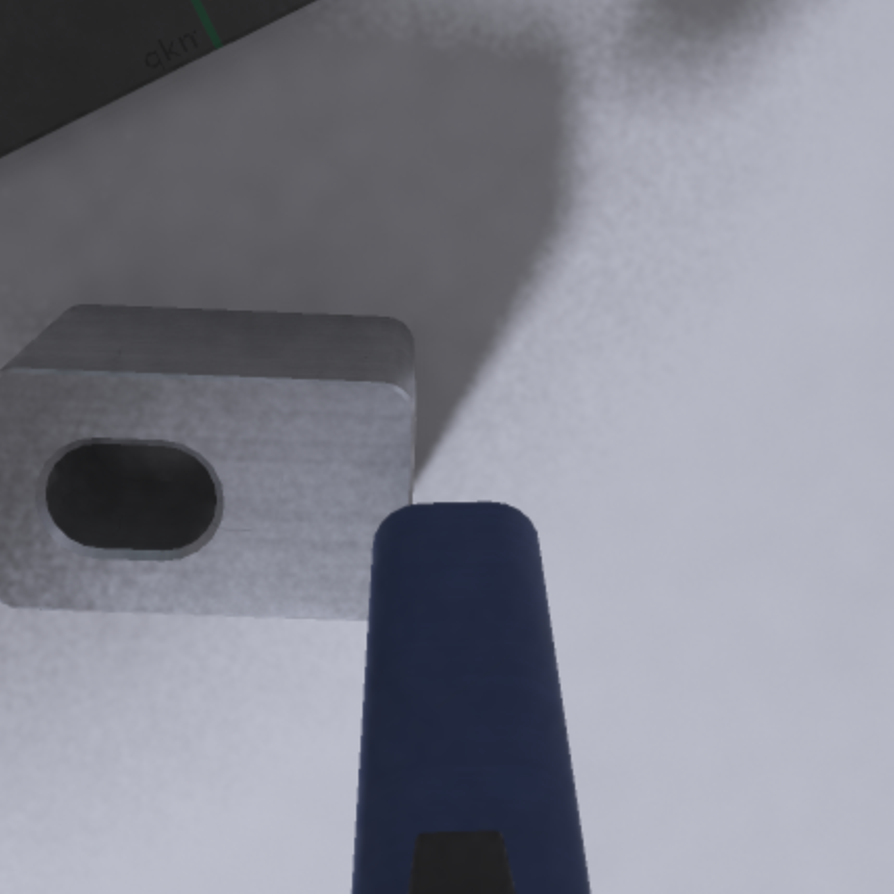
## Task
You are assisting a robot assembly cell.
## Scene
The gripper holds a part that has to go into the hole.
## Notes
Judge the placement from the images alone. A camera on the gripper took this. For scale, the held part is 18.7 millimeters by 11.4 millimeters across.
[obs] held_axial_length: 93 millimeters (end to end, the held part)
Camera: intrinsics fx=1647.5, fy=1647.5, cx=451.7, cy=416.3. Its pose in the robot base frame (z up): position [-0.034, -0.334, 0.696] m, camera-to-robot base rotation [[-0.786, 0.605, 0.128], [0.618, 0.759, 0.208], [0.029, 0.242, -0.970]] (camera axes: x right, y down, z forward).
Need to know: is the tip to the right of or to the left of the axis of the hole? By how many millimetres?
37.9 mm right
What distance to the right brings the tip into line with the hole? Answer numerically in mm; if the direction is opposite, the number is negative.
-37.9
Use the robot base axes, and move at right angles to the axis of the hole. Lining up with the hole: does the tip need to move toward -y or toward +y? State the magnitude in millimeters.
25.1 mm -y
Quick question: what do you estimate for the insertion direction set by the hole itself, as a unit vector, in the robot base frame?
[0.00, 0.00, -1.00]
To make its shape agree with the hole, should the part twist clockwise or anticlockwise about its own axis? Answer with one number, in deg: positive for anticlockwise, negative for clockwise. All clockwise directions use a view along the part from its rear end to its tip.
-4
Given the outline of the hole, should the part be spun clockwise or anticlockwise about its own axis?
clockwise
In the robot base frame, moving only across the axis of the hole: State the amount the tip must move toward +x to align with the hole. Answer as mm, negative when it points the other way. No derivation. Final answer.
29.4
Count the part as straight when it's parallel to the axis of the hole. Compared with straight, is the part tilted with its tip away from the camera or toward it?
It's tilted with its tip toward the camera.
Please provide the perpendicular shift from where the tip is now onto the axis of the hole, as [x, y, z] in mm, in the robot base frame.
[29.4, -25.1, 0.0]
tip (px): (456, 548)
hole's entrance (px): (129, 500)
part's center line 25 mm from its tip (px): (461, 663)
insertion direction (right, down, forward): [-0.03, -0.24, 0.97]
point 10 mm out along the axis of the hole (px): (115, 525)
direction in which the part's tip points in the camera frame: [-0.02, -0.38, 0.93]
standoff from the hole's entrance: 14.7 mm
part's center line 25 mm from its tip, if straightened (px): (463, 630)
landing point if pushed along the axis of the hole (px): (452, 509)
